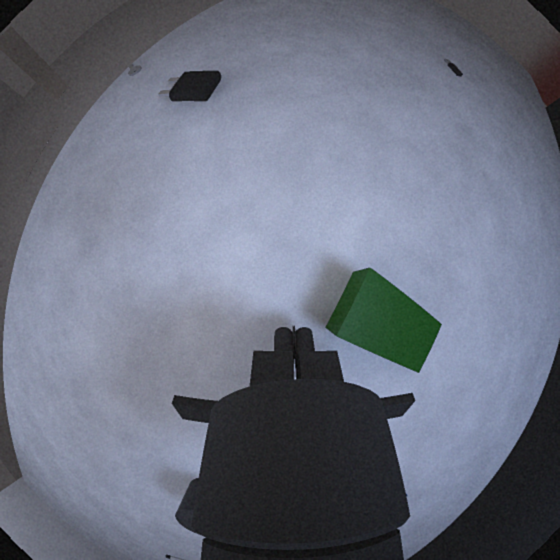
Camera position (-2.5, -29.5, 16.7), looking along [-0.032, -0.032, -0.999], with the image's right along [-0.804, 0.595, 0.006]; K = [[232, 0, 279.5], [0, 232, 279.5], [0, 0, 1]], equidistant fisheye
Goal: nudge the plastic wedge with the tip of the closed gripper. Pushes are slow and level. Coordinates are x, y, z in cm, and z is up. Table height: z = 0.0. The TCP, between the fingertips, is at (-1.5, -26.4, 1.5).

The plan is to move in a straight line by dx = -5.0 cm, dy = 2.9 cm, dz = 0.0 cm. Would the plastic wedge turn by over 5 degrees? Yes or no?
No

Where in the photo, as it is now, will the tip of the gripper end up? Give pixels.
(374, 324)

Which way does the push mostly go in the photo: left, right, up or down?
right
